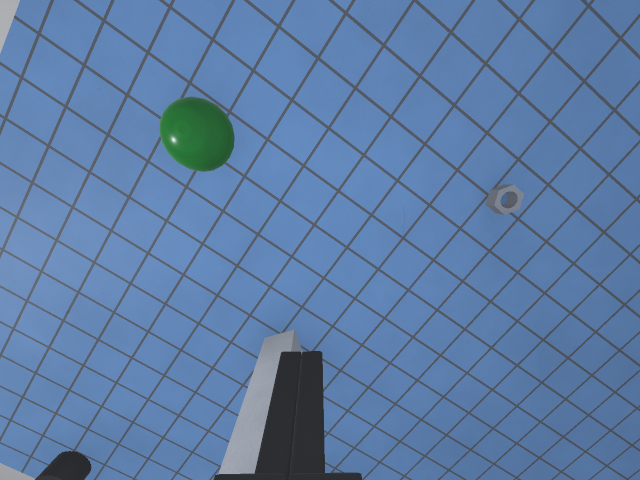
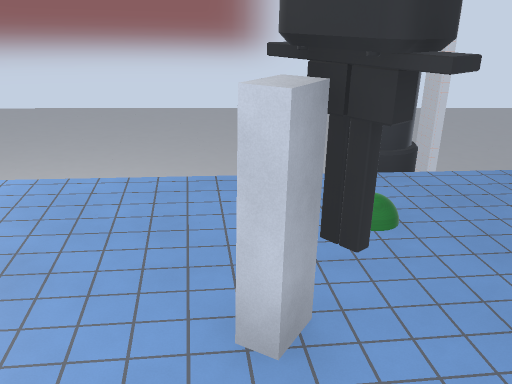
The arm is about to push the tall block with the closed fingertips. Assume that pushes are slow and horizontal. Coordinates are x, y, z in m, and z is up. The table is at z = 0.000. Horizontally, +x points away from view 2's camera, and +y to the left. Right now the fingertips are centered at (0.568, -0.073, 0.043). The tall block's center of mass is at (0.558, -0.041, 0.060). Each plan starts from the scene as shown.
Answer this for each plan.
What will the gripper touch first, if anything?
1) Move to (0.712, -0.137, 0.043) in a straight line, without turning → Nothing
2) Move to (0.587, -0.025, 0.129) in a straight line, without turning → The tall block
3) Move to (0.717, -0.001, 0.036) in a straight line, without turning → Nothing
